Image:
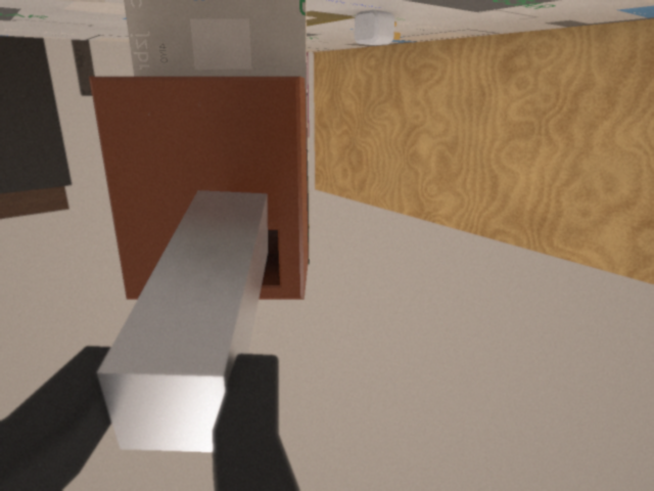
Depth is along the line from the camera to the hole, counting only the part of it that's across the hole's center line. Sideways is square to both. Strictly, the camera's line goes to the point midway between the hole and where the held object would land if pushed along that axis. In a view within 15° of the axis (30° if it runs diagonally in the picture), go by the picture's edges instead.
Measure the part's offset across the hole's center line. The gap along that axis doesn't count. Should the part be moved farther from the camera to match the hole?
Yes

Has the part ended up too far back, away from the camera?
No

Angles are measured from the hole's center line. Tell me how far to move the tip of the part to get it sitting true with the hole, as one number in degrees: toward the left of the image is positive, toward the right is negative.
-7°

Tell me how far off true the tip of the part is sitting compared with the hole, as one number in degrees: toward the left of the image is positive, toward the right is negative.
7°

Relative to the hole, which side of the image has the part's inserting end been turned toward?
Left

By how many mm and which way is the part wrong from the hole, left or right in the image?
10.0 mm left

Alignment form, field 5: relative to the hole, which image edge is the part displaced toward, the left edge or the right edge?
Left edge

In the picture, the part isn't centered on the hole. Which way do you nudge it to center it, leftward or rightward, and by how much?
Rightward, 10.0 mm

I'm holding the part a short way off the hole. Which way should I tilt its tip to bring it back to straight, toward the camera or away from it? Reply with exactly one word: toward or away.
away

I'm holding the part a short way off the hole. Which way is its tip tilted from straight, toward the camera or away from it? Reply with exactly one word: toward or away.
toward

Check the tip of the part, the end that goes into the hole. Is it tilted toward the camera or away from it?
Toward the camera

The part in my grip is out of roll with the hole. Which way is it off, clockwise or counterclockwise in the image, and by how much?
Clockwise, by 3°.

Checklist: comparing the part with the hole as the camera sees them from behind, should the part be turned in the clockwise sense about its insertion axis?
No

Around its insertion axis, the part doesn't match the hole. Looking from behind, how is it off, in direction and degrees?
Clockwise by 3°
